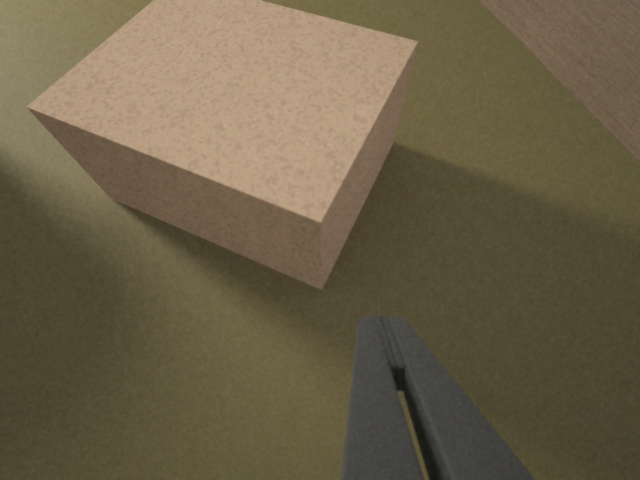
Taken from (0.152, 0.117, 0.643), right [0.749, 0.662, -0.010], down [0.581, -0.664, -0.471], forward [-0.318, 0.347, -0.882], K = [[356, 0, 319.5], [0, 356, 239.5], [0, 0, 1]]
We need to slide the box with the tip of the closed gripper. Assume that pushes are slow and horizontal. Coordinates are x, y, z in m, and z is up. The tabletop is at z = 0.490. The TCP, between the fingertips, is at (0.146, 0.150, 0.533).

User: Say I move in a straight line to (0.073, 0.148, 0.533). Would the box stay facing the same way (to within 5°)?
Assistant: Yes.

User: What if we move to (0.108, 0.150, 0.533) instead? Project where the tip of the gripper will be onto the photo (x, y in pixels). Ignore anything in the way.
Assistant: (291, 253)

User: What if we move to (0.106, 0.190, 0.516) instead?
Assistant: (356, 205)

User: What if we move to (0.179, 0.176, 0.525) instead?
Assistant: (506, 339)
